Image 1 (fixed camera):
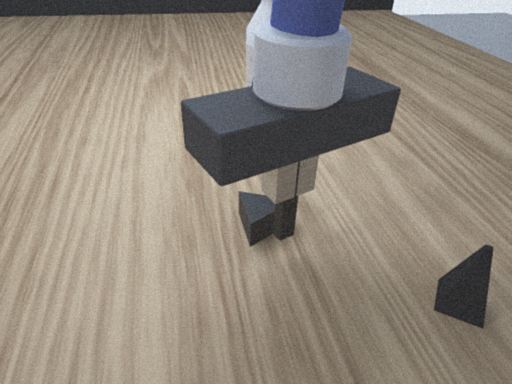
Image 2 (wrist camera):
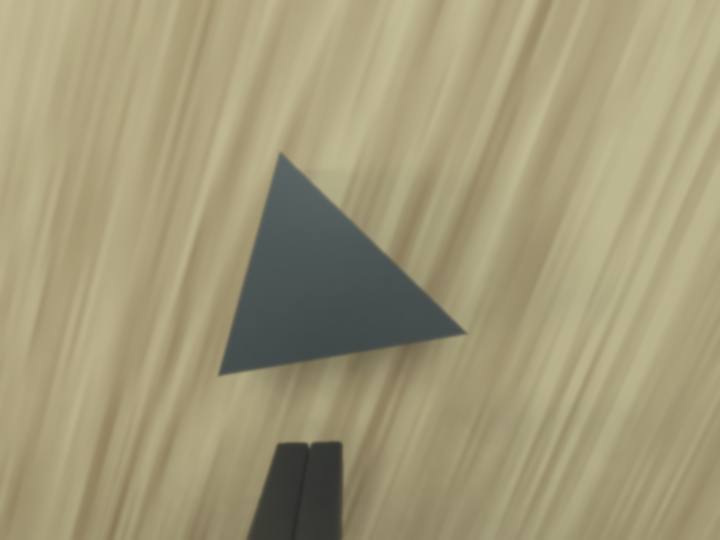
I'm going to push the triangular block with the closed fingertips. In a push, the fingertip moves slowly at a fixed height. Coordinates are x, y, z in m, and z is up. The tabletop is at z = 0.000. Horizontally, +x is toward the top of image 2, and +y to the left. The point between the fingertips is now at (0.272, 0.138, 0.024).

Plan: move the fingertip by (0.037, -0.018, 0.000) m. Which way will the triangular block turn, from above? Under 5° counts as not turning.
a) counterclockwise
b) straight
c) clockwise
a

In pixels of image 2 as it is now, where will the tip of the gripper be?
(387, 312)

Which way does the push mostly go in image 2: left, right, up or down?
up

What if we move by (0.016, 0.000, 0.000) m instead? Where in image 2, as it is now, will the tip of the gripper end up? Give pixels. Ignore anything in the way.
(309, 396)
